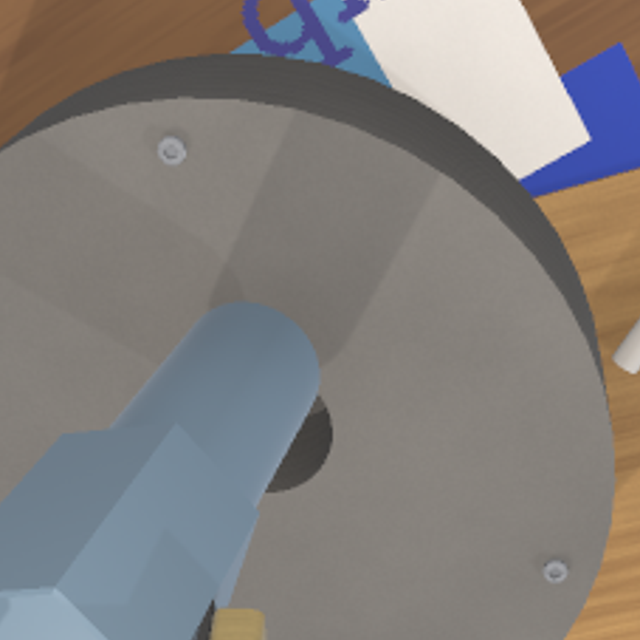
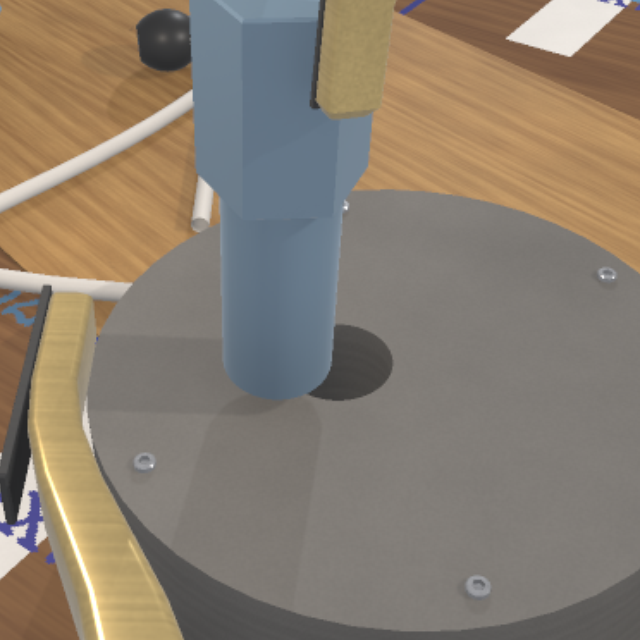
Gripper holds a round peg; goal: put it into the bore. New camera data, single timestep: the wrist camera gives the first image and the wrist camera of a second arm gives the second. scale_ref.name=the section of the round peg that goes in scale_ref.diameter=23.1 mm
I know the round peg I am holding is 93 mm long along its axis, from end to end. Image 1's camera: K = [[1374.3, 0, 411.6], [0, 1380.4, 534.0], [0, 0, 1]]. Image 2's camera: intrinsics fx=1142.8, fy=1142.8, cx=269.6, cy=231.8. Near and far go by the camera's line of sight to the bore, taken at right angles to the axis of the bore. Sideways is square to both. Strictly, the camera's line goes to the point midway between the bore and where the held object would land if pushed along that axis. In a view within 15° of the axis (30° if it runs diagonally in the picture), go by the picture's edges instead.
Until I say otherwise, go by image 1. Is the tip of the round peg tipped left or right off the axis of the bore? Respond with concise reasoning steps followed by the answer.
Tip at [253, 365]
50 mm back along its center line: [154, 511]
If it were straight, that would be at [194, 515]
The difference has a component of 39.4 px left
At about 7.61 px/mm, that's 39.4 / 7.61 = 5.2 mm
Its rear end leans asin(5.2 / 50) = 6° that way, so its tip points right
Answer: Right
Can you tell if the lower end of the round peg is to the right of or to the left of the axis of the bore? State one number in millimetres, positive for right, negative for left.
-5.0
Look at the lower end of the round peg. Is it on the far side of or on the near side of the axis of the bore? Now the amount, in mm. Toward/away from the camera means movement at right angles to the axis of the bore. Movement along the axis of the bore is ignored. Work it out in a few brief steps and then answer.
Image 1: tip at [253, 365], bore at [262, 429]
Image 2: tip at [277, 362], bore at [336, 360]
Let g be the gap along the axis, d the offset away from image 1's camera, and s the offset to the right in image 1
s ≈ -5.0 mm
In image 1 it looks -9.5 mm out along the axis: 0.46 g + 0.89 d + 0.02 s = -9.5
In image 2 it looks -0.5 mm out along the axis: 0.73 g + 0.06 d + 0.68 s = -0.5
Solving: g = 5.1 mm, d = -13.2 mm
Answer: 13.2 mm to the near side
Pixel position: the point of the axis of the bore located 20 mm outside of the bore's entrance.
[243, 484]
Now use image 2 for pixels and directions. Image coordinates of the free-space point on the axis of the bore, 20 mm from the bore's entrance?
[337, 290]
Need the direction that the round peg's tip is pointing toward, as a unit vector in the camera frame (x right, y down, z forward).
[-0.01, 0.74, 0.67]
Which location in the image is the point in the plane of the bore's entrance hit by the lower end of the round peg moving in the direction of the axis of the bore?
[277, 379]
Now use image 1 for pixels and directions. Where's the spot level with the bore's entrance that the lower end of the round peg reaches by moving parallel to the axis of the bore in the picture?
[258, 353]
